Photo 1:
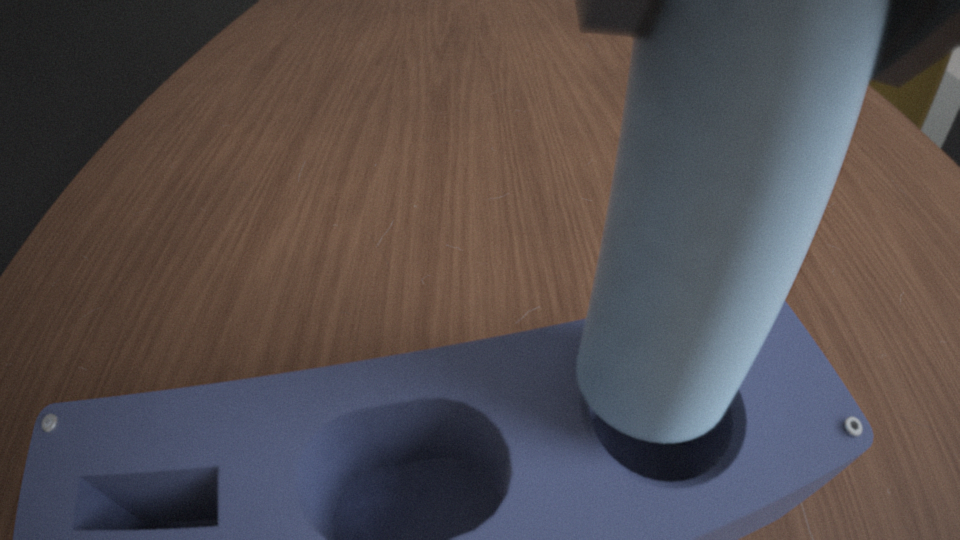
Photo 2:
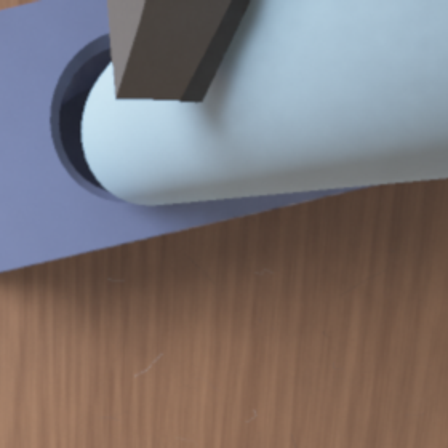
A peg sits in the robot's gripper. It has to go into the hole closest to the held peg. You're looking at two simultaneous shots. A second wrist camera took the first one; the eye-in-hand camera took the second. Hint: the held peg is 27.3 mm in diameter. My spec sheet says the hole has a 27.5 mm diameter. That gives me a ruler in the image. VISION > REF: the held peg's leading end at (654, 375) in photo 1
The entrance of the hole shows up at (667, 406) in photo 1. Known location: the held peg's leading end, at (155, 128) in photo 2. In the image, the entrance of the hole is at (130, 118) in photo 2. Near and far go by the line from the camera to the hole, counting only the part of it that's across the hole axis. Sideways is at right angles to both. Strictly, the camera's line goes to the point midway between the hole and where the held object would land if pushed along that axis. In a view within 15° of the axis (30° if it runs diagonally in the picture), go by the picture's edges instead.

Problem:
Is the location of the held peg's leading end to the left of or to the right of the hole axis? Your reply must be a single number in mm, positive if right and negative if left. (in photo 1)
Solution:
-5
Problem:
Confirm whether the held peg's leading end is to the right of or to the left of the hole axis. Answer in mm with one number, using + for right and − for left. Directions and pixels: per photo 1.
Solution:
-5
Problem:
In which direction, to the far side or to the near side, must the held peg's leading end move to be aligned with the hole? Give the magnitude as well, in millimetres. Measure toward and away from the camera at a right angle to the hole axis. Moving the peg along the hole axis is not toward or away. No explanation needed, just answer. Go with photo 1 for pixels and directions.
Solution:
near side, 1 mm
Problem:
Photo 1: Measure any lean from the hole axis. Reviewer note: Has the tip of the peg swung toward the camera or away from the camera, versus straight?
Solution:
The tip has swung 5° toward the camera.
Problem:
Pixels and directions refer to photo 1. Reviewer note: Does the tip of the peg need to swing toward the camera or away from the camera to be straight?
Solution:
The tip needs to swing 5° away from the camera.
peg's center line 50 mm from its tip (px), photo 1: (744, 85)
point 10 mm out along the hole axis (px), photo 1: (685, 374)
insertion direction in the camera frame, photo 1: [-0.01, 0.71, 0.71]
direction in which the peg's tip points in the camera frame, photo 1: [-0.02, 0.78, 0.63]
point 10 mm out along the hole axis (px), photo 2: (145, 101)
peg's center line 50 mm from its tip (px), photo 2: (304, 46)
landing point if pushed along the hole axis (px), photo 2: (146, 135)
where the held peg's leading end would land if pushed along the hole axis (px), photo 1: (646, 392)
